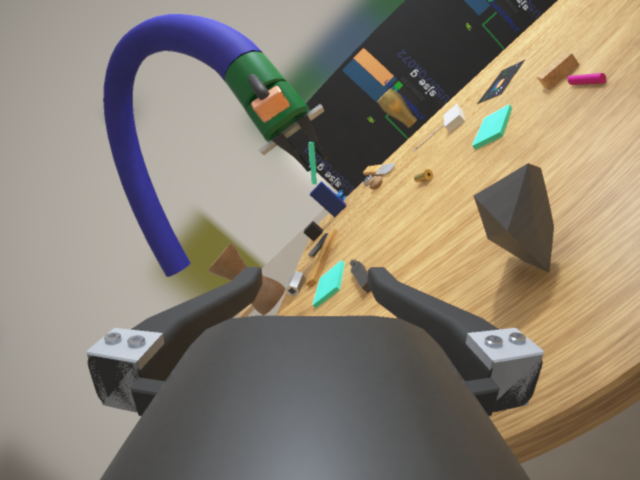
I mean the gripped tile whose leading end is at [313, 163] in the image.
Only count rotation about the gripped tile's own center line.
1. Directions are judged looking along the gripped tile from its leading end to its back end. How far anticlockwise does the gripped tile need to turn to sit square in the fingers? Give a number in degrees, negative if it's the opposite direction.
32
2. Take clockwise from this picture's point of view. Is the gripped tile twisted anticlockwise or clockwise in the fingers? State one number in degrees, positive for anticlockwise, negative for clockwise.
-32
